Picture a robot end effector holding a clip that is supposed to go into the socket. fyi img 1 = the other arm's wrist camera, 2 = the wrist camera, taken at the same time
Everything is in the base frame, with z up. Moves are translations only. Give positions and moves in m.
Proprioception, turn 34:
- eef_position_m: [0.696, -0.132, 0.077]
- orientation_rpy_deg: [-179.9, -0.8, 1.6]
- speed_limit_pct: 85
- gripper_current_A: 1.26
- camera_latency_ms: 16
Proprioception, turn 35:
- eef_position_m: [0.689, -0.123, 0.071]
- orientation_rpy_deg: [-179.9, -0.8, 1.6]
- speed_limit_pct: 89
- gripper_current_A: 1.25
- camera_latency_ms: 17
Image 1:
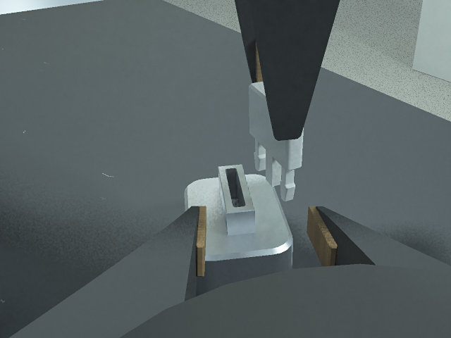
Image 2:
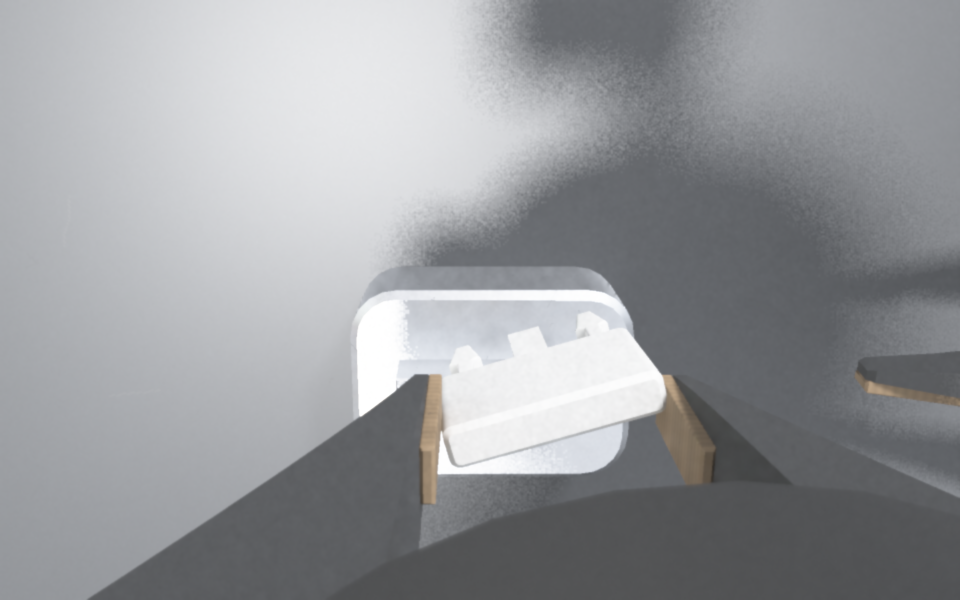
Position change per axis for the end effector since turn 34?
[-0.007, 0.009, -0.006]

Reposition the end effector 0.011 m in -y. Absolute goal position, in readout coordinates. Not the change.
[0.689, -0.134, 0.071]
